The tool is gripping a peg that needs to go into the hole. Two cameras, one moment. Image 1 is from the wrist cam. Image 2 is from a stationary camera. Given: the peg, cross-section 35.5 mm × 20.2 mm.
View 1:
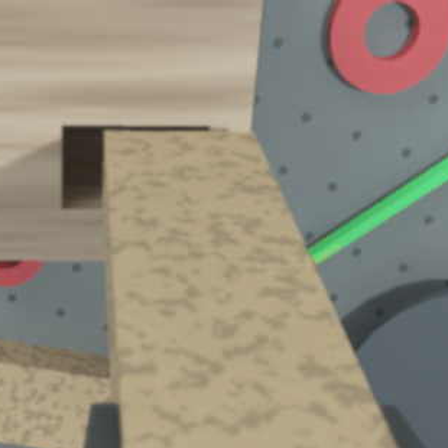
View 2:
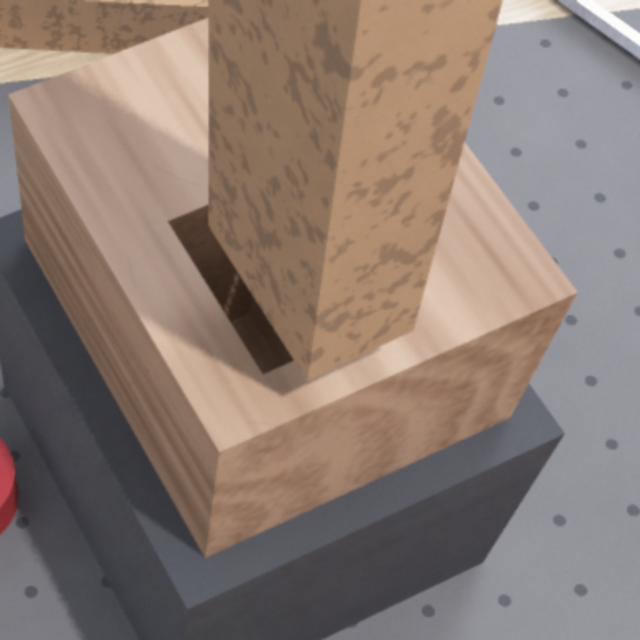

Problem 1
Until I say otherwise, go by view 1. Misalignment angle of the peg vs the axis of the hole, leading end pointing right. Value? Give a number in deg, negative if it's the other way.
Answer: +1

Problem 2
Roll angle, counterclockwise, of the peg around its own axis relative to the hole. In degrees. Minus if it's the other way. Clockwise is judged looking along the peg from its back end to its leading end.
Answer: 0

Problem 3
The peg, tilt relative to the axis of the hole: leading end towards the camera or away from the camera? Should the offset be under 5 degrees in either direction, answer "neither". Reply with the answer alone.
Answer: neither
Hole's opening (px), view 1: [134, 168]
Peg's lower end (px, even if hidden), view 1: [175, 171]
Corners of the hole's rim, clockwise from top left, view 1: [61, 124], [210, 125], [203, 210], [61, 209]
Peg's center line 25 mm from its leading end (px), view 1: [184, 209]
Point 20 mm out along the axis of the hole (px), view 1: [138, 192]
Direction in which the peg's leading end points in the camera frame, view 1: [0.01, -0.56, 0.83]
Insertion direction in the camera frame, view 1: [0.00, -0.51, 0.86]
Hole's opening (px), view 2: [266, 273]
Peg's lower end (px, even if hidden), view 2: [307, 280]
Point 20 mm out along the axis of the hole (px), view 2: [277, 201]
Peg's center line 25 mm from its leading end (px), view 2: [319, 187]
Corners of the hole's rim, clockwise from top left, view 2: [167, 221], [269, 179], [369, 328], [262, 374]
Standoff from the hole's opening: 8.7 mm
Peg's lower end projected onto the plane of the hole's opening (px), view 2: [301, 310]
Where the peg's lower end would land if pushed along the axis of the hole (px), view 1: [172, 161]

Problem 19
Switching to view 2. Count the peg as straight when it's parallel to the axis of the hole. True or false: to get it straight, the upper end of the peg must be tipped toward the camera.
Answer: False

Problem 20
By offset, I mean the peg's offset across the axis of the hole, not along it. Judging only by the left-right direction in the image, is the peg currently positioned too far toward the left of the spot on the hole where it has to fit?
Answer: No
